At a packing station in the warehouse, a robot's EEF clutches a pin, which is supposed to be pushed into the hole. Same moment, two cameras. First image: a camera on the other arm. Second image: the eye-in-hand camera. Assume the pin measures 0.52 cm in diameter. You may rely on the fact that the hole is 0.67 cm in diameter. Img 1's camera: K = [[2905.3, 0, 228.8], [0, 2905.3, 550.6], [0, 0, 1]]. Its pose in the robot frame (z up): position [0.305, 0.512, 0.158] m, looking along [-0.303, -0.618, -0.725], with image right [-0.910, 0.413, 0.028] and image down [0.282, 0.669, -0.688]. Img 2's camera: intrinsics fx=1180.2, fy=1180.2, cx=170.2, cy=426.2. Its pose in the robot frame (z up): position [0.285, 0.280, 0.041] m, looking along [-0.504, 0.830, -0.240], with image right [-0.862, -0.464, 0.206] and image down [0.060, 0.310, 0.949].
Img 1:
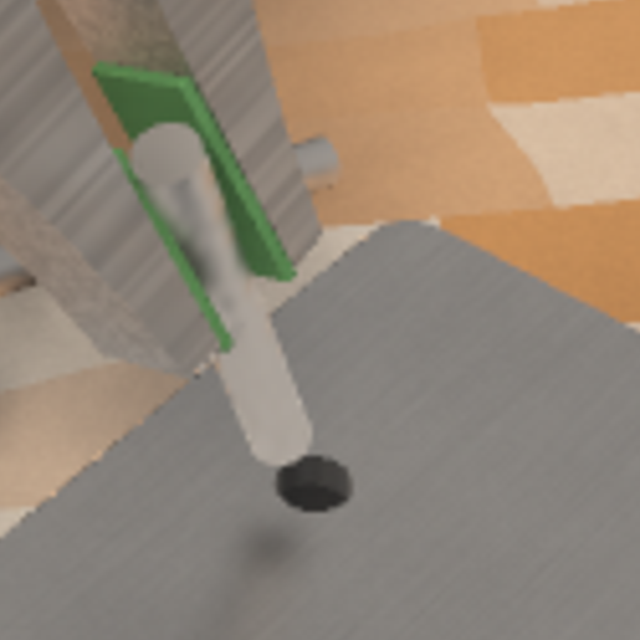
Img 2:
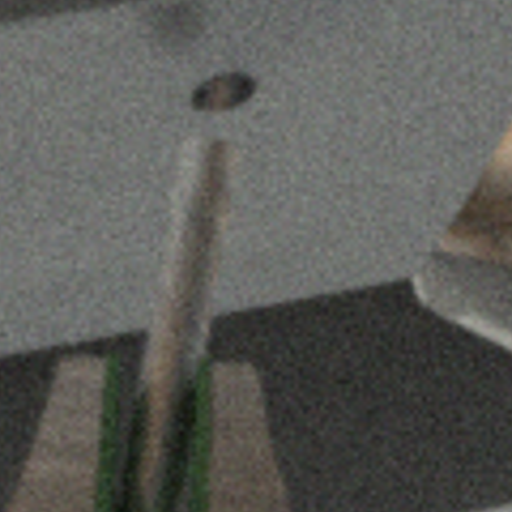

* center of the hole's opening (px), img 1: (314, 483)
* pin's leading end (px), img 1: (280, 437)
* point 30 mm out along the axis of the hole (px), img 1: (333, 207)
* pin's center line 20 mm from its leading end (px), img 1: (230, 313)
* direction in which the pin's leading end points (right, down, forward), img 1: [0.21, 0.44, 0.87]
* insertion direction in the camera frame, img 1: [-0.03, 0.69, 0.73]
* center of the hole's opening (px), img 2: (223, 93)
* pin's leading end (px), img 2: (210, 151)
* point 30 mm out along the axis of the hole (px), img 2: (297, 394)
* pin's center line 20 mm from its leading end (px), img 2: (173, 357)
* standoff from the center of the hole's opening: 6.5 mm
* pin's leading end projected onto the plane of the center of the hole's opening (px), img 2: (195, 89)
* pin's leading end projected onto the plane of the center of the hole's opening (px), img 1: (277, 492)
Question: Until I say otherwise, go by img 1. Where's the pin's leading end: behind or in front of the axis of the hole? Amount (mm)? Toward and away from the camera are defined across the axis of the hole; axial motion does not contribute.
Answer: 1.3 mm in front
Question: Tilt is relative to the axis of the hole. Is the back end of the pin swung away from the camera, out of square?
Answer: No
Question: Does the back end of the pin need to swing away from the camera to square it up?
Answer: Yes
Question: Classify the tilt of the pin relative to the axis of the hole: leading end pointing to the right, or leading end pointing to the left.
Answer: right
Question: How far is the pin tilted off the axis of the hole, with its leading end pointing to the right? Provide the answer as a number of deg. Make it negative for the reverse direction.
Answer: 12.5
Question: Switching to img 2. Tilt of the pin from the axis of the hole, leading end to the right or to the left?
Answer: right
